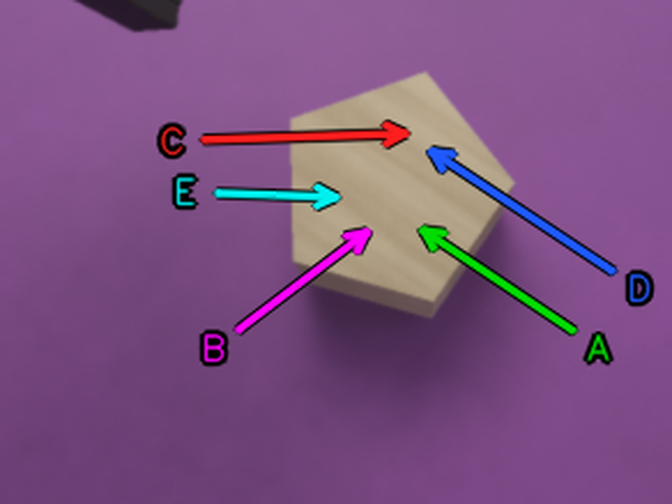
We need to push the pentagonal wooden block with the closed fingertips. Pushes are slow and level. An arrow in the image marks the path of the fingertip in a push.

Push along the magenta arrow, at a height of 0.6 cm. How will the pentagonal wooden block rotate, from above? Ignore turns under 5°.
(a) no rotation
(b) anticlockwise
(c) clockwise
a
